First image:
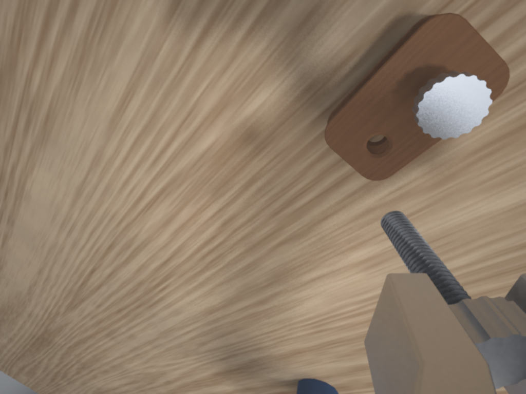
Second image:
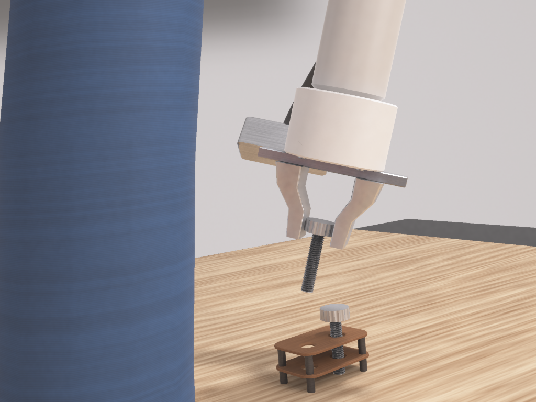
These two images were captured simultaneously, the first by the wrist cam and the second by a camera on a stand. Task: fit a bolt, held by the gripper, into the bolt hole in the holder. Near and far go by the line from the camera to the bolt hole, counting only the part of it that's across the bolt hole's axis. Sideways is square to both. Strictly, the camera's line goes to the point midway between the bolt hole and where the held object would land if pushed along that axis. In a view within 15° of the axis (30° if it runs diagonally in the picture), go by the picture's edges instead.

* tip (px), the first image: (392, 220)
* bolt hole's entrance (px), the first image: (377, 145)
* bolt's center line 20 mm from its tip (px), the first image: (425, 266)
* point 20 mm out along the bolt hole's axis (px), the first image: (382, 166)
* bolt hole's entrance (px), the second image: (307, 344)
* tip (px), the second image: (306, 291)
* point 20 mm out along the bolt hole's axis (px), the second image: (305, 313)
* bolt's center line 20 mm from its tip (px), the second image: (313, 259)
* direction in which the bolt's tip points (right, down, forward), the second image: [-0.19, 0.97, 0.12]
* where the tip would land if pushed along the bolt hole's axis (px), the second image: (311, 350)
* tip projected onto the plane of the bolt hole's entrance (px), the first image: (382, 169)
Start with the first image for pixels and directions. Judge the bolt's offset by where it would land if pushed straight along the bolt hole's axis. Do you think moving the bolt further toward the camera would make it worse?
No
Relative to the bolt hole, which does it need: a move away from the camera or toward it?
toward
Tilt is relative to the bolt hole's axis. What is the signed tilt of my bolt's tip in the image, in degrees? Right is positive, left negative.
-15°
